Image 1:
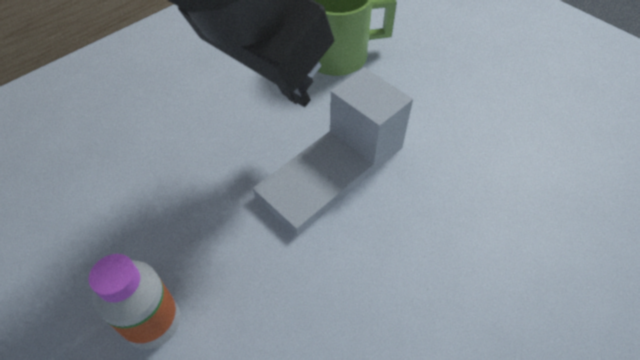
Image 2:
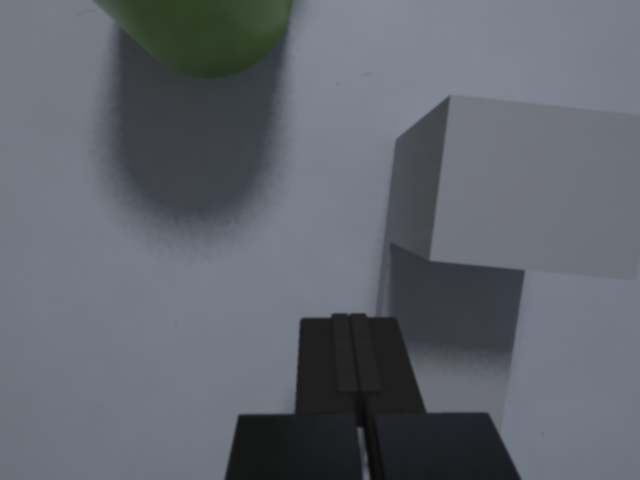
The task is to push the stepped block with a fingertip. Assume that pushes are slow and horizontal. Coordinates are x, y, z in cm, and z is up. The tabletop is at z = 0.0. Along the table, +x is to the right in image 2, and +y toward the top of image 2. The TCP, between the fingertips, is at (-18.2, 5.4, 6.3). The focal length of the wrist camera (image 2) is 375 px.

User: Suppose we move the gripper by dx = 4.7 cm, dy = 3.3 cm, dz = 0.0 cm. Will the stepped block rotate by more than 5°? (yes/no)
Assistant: yes

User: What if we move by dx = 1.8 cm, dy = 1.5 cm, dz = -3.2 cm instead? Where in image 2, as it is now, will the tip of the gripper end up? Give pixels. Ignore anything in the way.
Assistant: (387, 264)

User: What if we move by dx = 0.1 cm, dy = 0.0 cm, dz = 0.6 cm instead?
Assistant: (352, 336)

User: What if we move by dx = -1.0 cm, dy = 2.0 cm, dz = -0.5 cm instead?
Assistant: (315, 261)

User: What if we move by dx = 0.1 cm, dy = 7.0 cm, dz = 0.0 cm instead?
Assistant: (351, 87)

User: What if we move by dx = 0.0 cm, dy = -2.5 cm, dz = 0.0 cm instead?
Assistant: (347, 410)

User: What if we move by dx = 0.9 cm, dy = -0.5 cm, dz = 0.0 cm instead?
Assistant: (377, 345)

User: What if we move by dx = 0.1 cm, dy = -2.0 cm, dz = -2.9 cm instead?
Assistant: (343, 356)
